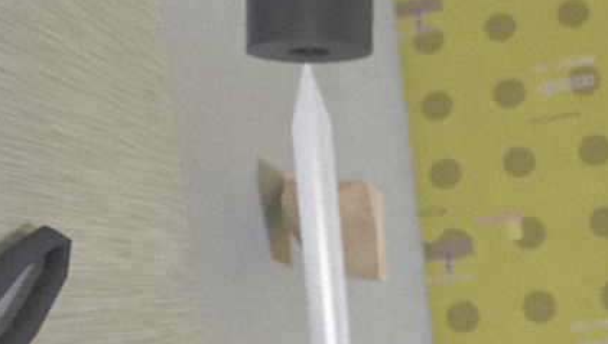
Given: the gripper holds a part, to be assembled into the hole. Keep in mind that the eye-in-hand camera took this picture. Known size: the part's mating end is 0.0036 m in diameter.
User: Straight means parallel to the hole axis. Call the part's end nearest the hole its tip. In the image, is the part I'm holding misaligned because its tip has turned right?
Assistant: No
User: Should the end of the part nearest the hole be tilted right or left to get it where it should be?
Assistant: right
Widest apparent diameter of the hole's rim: 40 px
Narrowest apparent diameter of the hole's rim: 7 px
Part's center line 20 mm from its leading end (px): [325, 283]
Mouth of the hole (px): [309, 52]
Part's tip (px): [306, 65]
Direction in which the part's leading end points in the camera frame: [-0.09, -1.00, -0.04]
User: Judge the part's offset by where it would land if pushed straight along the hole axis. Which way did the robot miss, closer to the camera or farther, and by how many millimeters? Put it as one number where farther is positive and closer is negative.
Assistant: -6.2 mm
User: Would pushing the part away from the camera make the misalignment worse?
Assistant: No
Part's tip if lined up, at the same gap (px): [309, 76]
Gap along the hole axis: 2.3 mm
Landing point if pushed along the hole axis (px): [306, 39]
